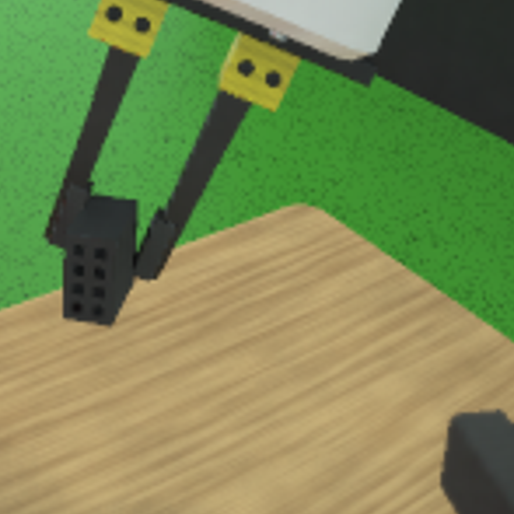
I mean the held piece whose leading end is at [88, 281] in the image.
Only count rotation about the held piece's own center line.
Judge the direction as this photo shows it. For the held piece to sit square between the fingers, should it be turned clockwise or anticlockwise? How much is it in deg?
Clockwise, 19°
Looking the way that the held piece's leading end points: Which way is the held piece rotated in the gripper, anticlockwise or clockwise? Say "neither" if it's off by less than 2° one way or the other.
Clockwise
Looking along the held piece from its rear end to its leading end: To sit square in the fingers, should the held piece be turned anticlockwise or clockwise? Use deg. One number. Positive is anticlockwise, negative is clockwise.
19
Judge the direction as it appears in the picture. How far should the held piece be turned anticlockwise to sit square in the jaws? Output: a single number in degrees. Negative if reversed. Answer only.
-19
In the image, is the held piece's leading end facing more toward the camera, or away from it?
Toward
